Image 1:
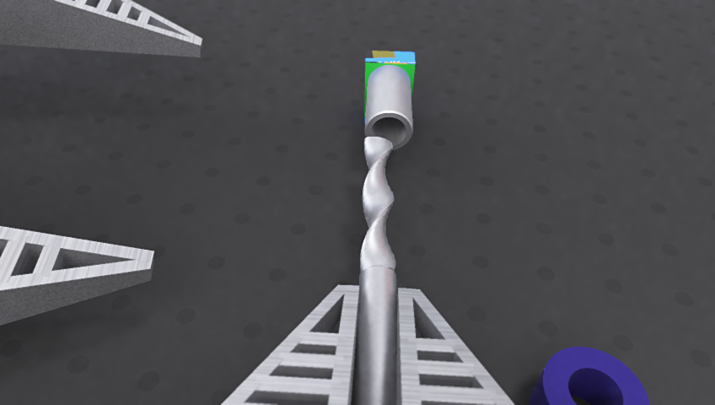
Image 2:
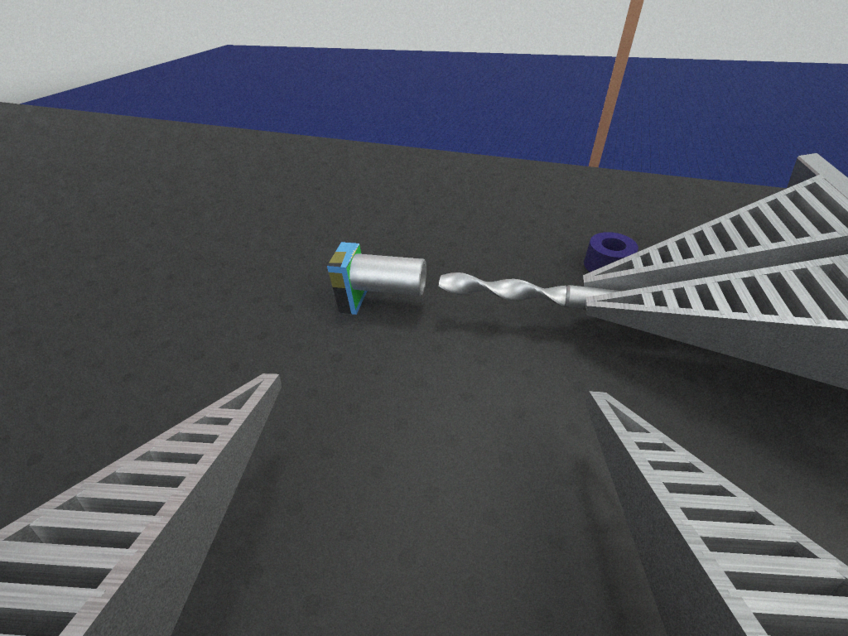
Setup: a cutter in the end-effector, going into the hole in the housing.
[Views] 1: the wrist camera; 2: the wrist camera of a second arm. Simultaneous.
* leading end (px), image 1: [378, 142]
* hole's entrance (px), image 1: [388, 132]
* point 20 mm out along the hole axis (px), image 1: [388, 178]
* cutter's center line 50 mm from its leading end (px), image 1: [377, 301]
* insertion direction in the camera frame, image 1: [0.04, -0.69, 0.73]
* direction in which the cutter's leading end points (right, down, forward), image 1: [0.02, -0.72, 0.69]
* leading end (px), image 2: [440, 281]
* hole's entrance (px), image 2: [423, 277]
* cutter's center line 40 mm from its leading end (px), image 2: [554, 294]
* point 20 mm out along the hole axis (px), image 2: [477, 282]
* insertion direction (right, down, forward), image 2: [-0.98, -0.10, 0.17]
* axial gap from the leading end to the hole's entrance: 6.7 mm
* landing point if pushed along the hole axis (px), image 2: [421, 279]
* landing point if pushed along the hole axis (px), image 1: [379, 127]

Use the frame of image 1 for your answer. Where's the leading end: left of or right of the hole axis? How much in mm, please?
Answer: left, 2.7 mm

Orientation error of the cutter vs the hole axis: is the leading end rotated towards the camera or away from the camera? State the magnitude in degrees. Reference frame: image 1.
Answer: towards, 3°

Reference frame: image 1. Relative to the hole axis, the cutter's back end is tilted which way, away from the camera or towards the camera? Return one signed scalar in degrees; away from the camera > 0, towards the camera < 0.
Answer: 3

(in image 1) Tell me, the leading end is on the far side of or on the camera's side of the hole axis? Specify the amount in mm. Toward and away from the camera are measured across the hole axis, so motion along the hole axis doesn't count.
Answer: camera's side, 1.4 mm

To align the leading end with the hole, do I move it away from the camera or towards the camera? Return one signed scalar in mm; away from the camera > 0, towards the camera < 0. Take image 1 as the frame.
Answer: 1.4

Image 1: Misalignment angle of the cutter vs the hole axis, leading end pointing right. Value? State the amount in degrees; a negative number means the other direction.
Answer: -1

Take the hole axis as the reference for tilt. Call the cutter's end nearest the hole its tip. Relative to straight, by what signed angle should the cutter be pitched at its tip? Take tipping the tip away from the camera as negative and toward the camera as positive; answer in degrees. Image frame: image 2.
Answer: -2°

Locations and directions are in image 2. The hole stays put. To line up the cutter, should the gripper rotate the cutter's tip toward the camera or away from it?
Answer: Rotate the tip 2° away from the camera.
